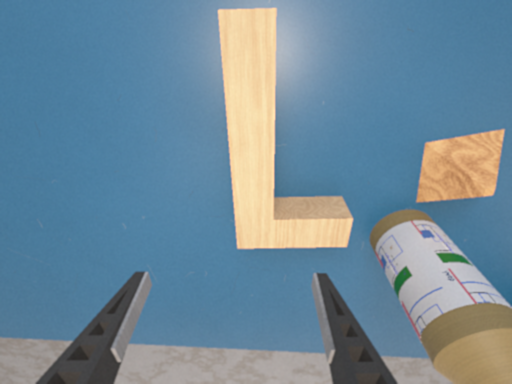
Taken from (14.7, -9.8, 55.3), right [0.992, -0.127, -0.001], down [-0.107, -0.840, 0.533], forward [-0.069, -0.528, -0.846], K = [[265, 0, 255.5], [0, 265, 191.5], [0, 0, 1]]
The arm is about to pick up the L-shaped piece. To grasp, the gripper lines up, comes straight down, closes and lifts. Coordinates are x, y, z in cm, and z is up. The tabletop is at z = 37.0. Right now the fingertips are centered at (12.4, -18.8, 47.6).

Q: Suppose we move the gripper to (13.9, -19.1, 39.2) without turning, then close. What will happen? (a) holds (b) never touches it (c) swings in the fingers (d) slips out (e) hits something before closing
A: a

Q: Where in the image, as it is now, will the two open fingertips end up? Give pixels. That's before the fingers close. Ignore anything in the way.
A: (211, 182) and (311, 182)

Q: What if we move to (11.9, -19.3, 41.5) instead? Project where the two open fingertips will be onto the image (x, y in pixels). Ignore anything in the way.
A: (177, 207) and (287, 207)

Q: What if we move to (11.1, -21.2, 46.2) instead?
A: (150, 289) and (283, 290)

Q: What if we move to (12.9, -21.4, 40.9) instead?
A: (201, 224) and (302, 225)

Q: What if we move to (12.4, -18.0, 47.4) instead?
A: (145, 261) and (311, 262)

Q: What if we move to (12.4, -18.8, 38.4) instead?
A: (193, 176) and (289, 176)

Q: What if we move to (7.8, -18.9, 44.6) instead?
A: (86, 242) and (216, 243)

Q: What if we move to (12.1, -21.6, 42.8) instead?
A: (185, 247) and (294, 248)

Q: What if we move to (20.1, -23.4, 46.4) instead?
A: (323, 304) and (453, 305)
